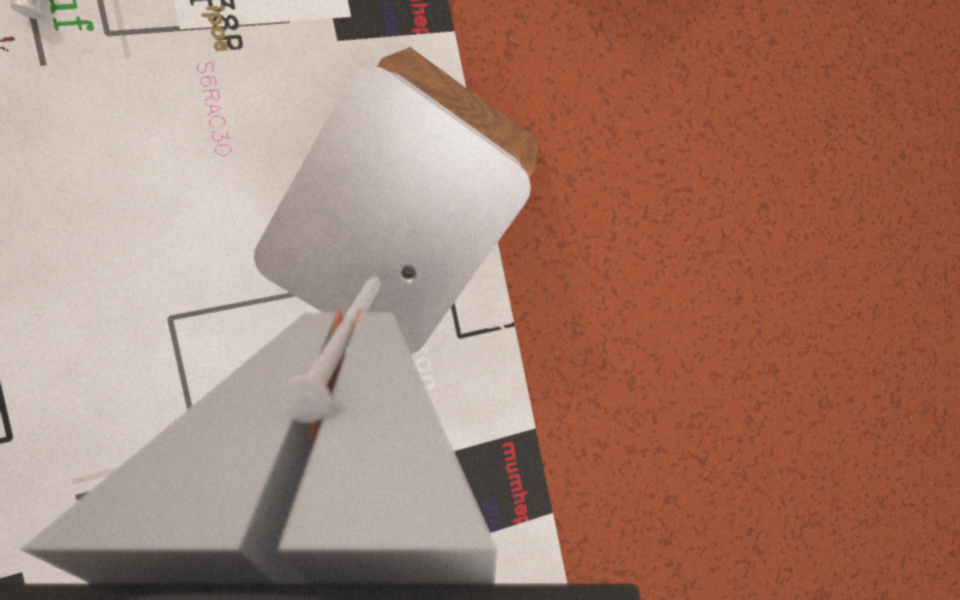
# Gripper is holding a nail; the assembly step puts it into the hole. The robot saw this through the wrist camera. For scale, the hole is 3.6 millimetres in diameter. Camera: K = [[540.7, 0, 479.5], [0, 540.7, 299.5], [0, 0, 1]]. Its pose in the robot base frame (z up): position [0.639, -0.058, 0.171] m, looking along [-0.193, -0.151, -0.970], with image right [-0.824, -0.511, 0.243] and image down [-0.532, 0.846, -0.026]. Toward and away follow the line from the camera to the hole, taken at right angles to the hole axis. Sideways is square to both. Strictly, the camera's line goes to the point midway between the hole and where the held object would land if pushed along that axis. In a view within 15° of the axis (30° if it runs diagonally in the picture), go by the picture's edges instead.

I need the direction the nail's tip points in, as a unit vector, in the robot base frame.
[0.00, -0.43, -0.90]

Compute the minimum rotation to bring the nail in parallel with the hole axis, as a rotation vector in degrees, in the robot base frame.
[0, 0, 0]

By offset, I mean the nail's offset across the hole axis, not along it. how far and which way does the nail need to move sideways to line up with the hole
6.2 mm right

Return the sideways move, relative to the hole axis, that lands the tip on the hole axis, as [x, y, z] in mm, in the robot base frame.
[-6.0, -2.1, 1.0]

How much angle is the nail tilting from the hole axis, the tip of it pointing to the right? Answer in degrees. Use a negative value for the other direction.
0

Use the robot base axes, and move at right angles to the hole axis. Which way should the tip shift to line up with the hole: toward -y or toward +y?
-y
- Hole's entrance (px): (407, 273)
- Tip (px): (377, 277)
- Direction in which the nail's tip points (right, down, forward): [0.00, -0.34, 0.94]
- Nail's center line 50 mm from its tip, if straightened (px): (319, 375)
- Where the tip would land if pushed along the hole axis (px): (383, 268)
